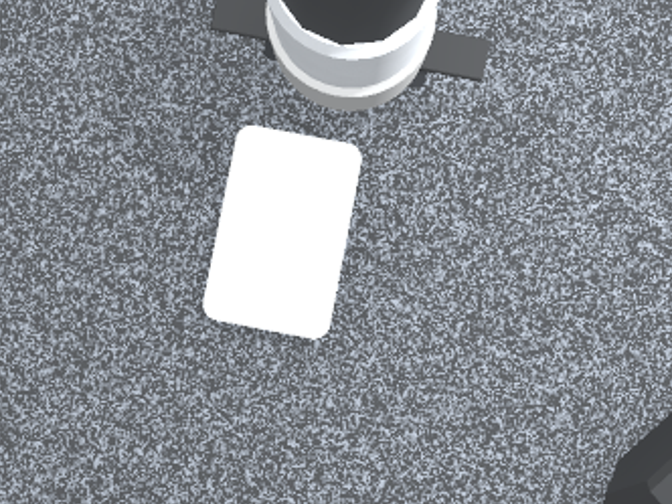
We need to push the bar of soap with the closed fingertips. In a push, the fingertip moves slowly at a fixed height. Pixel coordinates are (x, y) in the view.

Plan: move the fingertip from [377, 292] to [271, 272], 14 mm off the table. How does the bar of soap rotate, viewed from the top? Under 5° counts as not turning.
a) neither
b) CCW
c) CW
c
